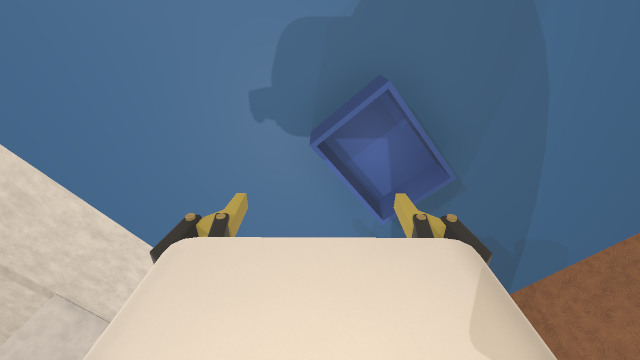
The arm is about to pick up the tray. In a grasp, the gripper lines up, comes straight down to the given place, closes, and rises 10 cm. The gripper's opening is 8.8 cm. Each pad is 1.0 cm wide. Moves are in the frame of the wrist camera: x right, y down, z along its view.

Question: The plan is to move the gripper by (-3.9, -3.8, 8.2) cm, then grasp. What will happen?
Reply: A finger hits the tray on the way in.
